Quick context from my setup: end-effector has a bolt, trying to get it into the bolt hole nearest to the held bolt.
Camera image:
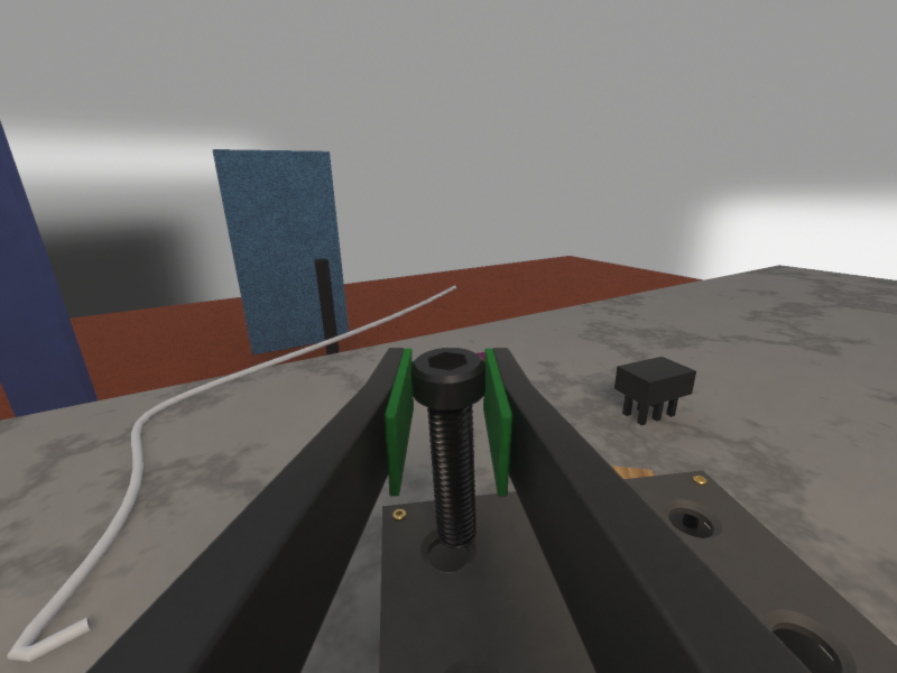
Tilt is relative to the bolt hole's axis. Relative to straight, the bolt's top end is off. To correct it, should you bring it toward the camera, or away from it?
away
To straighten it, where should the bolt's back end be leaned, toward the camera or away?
It should be leaned away from the camera.
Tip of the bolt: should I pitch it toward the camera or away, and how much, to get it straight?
Toward, 2°
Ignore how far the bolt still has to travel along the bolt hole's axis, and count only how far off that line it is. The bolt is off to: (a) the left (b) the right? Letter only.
b
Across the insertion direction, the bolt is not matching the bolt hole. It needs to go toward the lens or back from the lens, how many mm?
Toward the lens, 4 mm.
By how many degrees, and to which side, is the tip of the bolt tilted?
2° to the right
